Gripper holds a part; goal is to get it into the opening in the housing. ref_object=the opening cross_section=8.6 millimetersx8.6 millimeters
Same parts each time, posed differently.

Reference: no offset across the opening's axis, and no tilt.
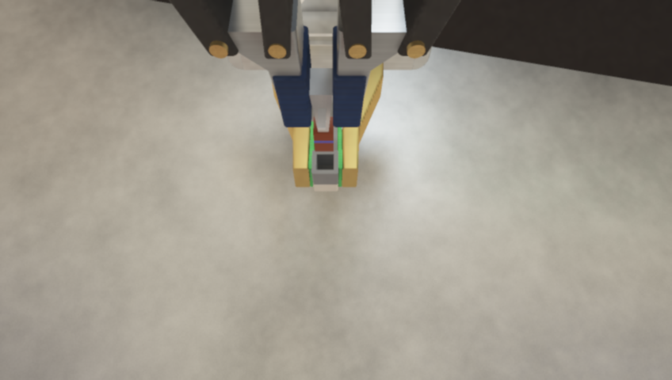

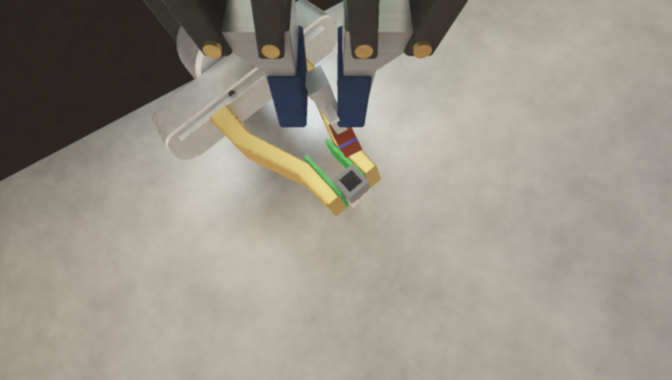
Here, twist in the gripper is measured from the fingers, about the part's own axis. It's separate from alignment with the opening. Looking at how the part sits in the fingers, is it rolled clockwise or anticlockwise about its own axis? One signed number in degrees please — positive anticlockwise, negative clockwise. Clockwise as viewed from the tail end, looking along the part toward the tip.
19
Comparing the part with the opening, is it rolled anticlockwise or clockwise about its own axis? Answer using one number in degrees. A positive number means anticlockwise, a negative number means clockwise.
-17
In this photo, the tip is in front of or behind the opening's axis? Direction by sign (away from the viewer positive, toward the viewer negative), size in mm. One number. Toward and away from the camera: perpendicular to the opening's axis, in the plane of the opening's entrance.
6.1
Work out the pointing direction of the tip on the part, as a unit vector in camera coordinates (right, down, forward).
[0.34, 0.46, 0.82]
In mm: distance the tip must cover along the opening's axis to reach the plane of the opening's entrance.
26.7 mm

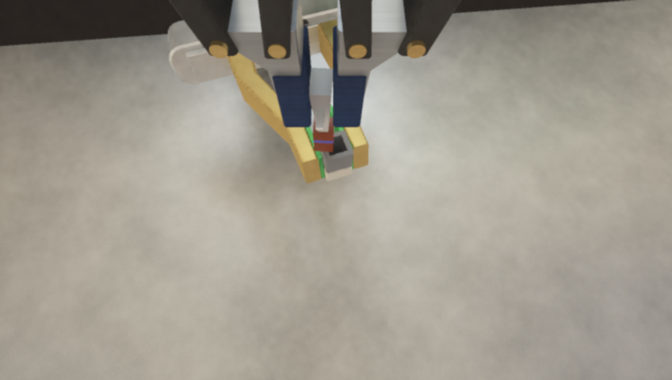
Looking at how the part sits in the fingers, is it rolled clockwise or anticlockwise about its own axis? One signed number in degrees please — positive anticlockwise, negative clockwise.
-3
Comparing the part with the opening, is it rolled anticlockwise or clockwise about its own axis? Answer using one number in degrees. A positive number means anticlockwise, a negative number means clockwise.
-22
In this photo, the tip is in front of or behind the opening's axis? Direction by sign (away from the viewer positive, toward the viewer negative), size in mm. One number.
-1.2
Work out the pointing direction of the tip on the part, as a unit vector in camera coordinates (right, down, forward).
[0.00, 0.39, 0.92]
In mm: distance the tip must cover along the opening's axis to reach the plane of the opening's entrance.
3.3 mm

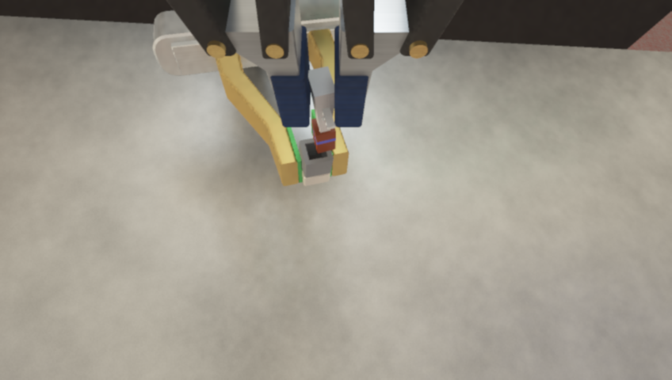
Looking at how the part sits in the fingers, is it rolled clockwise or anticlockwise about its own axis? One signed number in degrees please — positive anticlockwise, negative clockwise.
15
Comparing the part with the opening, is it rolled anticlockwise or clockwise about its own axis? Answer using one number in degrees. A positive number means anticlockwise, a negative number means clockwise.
0
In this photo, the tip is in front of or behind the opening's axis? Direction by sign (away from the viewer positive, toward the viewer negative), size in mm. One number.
1.3
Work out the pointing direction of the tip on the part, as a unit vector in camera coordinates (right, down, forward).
[0.00, 0.39, 0.92]
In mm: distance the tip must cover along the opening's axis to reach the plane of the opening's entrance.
4.1 mm

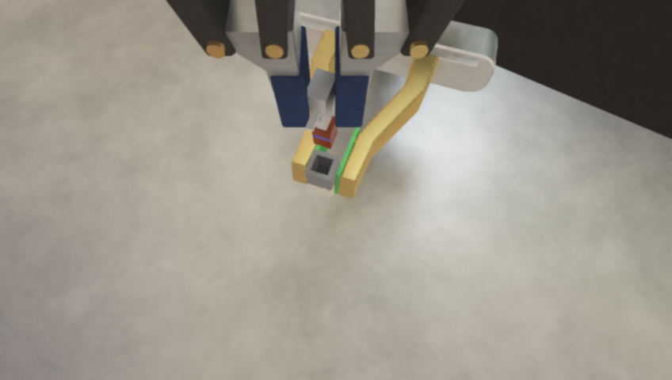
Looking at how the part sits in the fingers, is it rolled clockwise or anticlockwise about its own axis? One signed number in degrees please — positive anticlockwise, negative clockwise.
-20
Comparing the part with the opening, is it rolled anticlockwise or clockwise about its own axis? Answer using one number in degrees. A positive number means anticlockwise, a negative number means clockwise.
-1
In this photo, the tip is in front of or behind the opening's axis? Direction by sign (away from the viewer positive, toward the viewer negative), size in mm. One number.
7.8
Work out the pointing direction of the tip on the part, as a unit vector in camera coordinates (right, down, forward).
[0.01, 0.31, 0.95]
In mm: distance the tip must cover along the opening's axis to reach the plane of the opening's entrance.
10.4 mm
